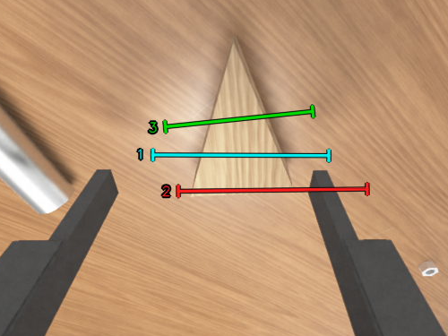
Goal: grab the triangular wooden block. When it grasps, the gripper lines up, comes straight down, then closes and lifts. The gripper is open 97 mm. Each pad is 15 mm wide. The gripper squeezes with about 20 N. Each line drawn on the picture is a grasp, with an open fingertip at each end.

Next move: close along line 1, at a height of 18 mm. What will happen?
It's held firmly, and lifts cleanly.
